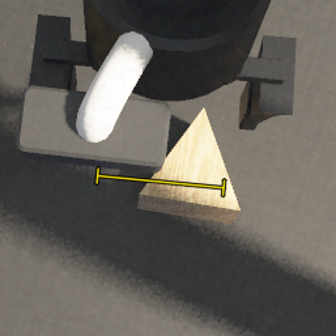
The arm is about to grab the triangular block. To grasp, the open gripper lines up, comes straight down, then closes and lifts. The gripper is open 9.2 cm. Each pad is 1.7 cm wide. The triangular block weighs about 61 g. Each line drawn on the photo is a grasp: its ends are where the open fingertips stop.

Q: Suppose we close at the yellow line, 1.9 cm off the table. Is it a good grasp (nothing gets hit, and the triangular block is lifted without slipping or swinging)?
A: No.
